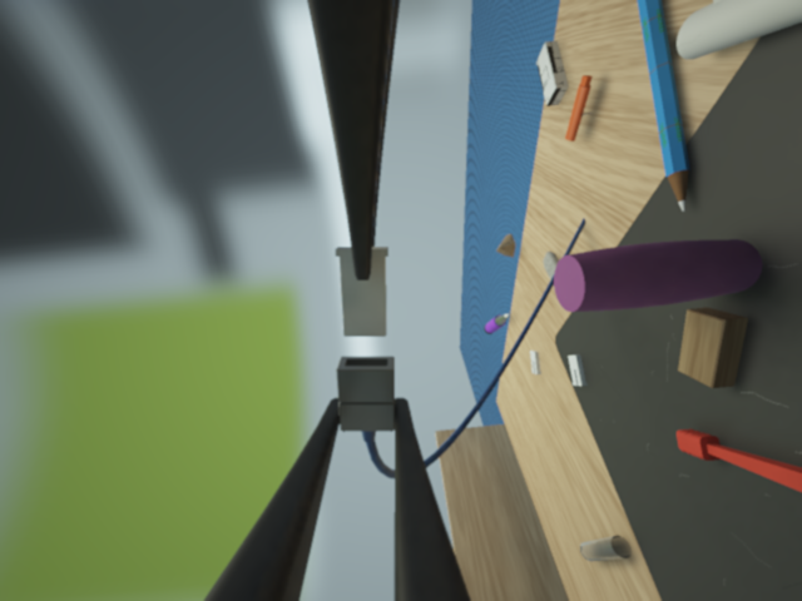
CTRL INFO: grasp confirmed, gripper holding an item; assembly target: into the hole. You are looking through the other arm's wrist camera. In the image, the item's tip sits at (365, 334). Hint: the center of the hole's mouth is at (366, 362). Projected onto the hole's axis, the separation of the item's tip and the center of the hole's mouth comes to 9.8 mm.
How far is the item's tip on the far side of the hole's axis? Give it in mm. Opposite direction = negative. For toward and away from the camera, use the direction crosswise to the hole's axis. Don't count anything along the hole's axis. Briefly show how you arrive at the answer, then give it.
Tip at (365, 334), hole at (366, 362)
Gap along the axis ≈ 9.8 mm
Pushed straight in, it lands at (366, 362)
Its miss has a component of 0.0 px to the near side
Scale that way ≈ 1.5 px/mm
Offset = 0.0 / 1.5 = 0.0 mm
Answer: 0.0
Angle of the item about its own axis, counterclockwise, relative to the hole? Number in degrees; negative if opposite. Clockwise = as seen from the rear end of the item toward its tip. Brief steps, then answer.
Across its tip, its midline runs from (344, 334) to (386, 334)
Matched to the hole, that would run from (344, 334) to (386, 334)
So it's rolled about 0°
Answer: 0
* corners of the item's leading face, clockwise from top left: (345, 331), (386, 331), (386, 336), (343, 336)
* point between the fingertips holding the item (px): (364, 275)
